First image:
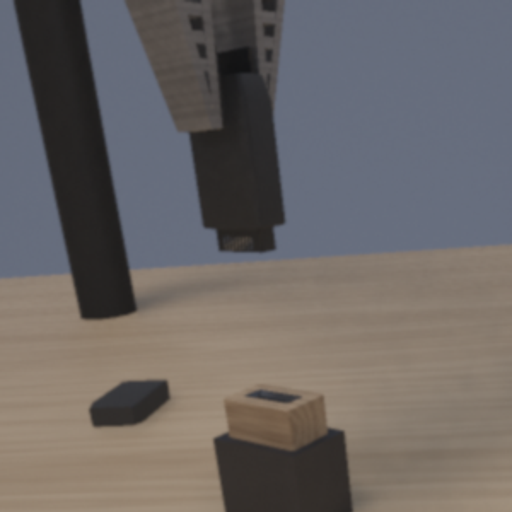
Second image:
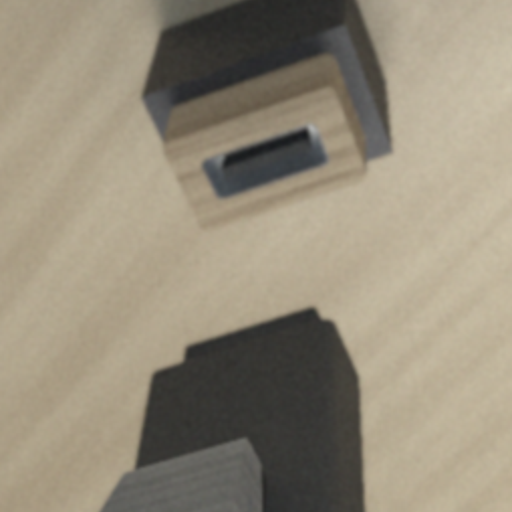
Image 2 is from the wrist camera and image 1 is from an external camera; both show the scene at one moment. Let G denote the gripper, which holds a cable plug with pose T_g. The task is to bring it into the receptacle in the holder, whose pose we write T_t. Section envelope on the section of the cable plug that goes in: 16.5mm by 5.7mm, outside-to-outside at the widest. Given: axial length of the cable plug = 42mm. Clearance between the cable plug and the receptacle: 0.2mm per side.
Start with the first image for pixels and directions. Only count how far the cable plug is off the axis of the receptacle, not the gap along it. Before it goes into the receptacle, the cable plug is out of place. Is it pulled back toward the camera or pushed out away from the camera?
Pulled back
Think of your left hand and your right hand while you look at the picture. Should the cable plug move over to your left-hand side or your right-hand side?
It should move over to the right-hand side.
